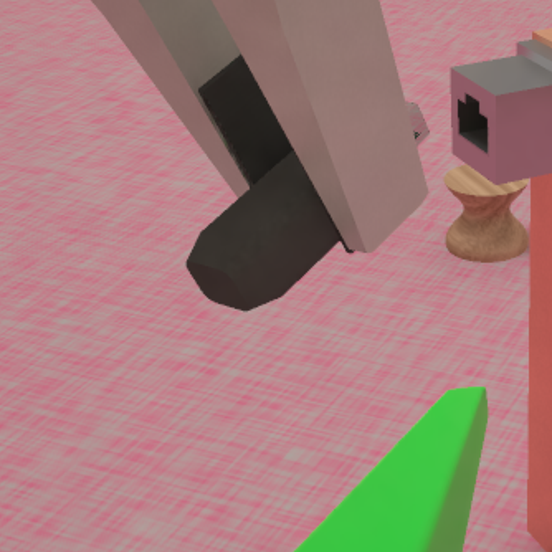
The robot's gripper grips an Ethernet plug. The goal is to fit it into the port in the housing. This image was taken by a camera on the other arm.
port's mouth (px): (472, 125)
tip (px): (402, 114)
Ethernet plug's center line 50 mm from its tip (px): (219, 283)
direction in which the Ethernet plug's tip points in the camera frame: [0.58, -0.68, 0.45]
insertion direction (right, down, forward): [0.87, -0.27, 0.41]
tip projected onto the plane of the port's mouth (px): (471, 101)
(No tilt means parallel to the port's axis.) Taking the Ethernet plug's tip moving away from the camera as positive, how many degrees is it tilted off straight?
13°
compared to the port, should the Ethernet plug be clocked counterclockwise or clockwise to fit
clockwise
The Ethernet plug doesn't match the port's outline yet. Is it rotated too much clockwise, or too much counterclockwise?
It's rotated too much counterclockwise.
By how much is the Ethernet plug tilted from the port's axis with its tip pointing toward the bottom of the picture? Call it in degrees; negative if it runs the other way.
-26
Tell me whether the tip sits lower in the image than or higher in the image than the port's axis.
higher
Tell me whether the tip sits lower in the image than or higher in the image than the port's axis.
higher
